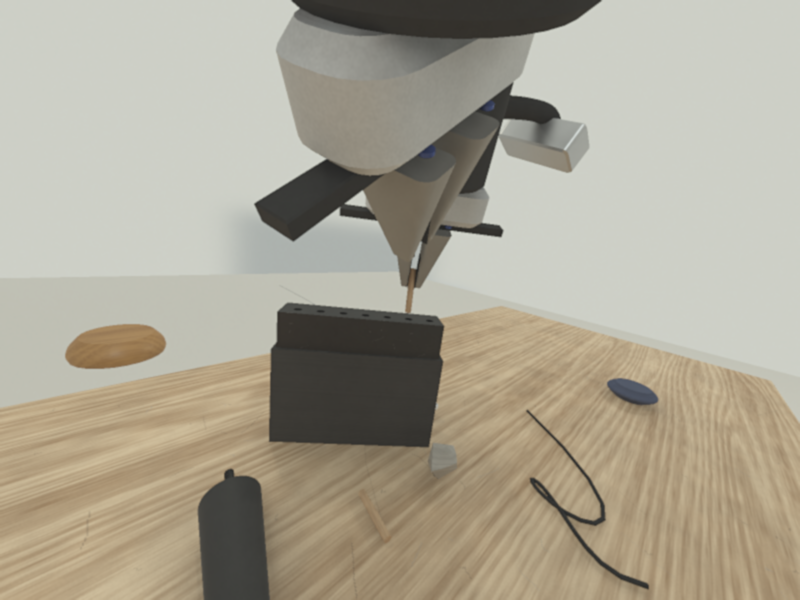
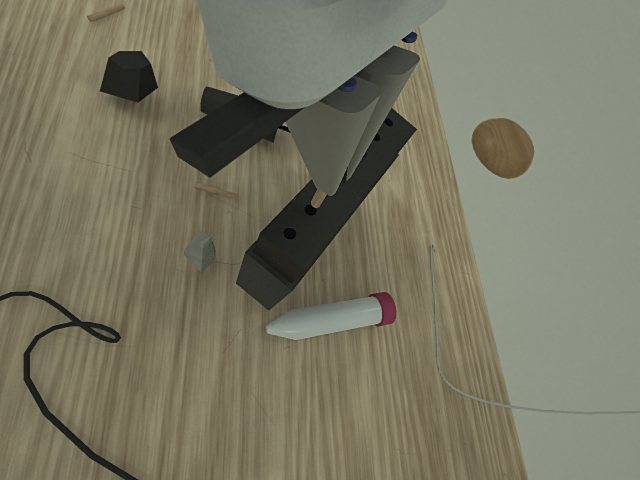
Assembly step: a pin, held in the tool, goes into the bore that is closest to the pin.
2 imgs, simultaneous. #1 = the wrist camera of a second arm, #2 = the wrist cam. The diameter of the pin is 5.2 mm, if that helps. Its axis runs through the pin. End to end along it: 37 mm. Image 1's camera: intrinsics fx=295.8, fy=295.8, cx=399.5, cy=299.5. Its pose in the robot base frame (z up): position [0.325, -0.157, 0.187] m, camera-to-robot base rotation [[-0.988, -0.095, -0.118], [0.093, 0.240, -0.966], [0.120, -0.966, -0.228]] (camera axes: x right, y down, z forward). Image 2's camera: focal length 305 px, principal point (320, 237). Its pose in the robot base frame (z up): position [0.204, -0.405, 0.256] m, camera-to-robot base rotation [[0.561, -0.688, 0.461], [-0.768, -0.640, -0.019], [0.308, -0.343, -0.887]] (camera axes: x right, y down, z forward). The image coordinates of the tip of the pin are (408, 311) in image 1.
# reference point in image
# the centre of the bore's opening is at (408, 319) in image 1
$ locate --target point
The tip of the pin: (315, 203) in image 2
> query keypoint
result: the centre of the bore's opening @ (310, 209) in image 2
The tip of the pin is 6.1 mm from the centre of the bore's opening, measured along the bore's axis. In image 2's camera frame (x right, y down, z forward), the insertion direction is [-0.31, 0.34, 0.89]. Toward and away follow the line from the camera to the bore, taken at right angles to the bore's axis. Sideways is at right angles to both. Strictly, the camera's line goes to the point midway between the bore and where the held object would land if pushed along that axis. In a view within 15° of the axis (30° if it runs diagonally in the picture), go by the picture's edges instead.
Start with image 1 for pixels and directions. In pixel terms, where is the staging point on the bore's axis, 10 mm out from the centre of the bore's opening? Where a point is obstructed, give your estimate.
(410, 307)
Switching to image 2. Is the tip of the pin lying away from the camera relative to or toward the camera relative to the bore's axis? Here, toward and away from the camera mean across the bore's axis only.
Away
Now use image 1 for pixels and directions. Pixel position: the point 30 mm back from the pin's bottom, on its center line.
(412, 277)
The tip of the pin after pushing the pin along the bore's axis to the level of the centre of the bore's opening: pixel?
(407, 318)
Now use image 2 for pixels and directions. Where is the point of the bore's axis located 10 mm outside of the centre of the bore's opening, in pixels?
(316, 201)
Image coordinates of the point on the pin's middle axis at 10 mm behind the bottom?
(321, 193)
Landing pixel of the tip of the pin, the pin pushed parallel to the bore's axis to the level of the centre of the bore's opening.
(312, 208)
